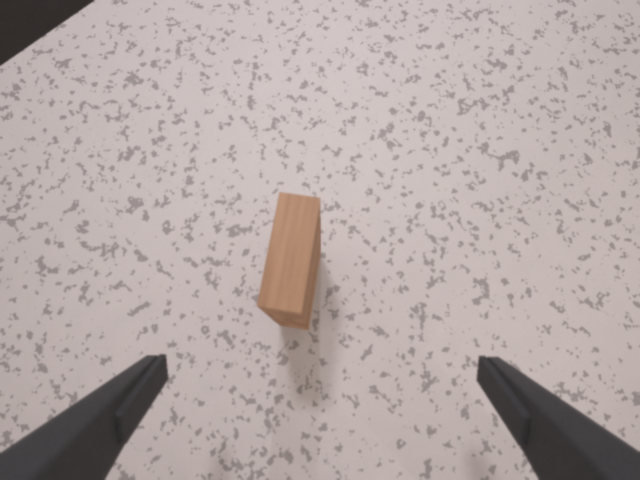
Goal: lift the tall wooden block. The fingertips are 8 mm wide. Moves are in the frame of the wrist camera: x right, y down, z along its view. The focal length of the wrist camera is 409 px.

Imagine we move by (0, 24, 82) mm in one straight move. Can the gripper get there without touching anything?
No.

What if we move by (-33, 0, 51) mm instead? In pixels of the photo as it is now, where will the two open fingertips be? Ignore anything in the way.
(133, 327) and (346, 327)

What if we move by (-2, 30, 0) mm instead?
(161, 474) and (470, 475)
